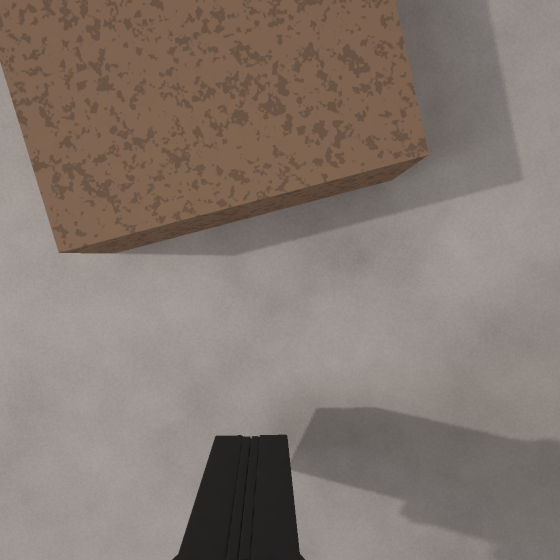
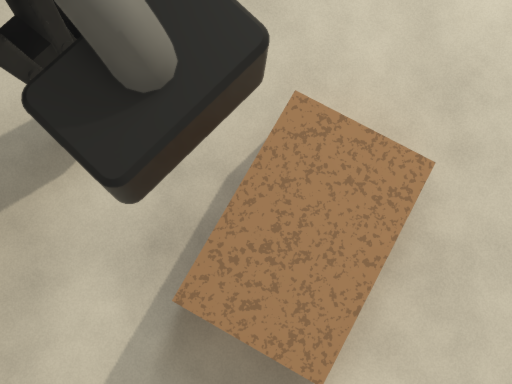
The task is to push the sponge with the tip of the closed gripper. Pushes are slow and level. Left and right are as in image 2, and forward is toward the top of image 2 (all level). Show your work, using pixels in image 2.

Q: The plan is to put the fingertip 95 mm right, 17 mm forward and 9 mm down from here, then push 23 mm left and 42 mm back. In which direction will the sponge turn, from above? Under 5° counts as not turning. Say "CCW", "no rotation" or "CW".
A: Center of mass: (304, 235)
Path: (327, 53) to (275, 141)
Looking along the push, its line passes 30 mm right of the center of mass.
Pushing on the right turns it counterclockwise.
Answer: CCW
